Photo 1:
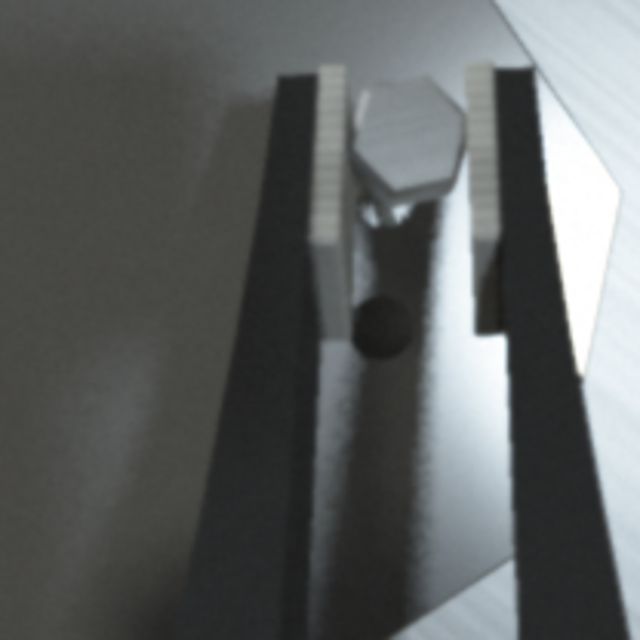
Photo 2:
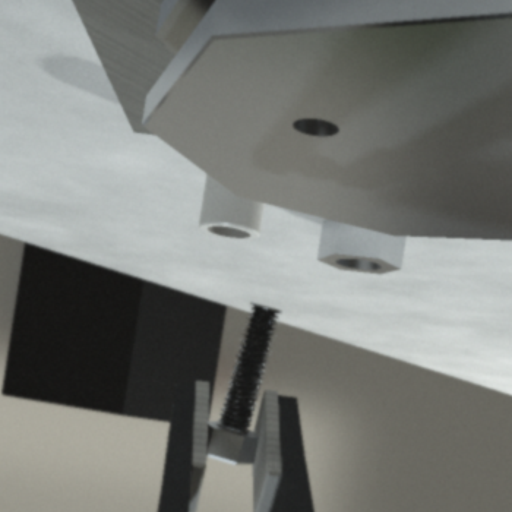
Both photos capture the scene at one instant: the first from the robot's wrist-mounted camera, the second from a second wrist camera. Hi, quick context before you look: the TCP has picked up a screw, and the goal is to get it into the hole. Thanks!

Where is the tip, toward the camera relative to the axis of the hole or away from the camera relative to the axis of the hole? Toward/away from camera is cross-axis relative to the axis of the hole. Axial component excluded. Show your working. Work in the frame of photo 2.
Tip at (266, 306), hole at (315, 127)
Gap along the axis ≈ 26.5 mm
Pushed straight in, it lands at (290, 153)
Its miss has a component of 28.7 px away from the camera
Scale that way ≈ 2.15 px/mm
Offset = 28.7 / 2.15 = 13.3 mm
So: away
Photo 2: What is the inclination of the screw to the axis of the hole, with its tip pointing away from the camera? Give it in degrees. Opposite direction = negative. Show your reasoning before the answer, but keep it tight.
If it were straight, the screw would be seen about 82° from end-on
It's seen about 90° from end-on
Its back end leans 90 - 82 = 8° away from the camera, so its tip points toward the camera
So: -8
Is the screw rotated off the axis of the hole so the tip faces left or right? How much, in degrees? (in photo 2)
7° right
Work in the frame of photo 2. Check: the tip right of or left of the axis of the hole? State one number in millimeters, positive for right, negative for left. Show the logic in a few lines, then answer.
Tip at (266, 306), hole at (315, 127)
Gap along the axis ≈ 26.5 mm
Pushed straight in, it lands at (290, 153)
Its miss has a component of 21.0 px left
Scale that way ≈ 6.15 px/mm
Offset = 21.0 / 6.15 = 3.4 mm
So: -3.4
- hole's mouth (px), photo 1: (380, 328)
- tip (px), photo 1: (386, 197)
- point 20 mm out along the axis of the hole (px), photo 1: (376, 338)
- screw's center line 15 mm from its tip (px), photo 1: (398, 166)
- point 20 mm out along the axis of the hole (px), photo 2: (295, 255)
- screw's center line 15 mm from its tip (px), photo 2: (243, 390)
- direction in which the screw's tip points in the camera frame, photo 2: [0.26, -0.95, -0.15]
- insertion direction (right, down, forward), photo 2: [0.15, -0.99, 0.00]
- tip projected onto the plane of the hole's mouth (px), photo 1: (390, 204)
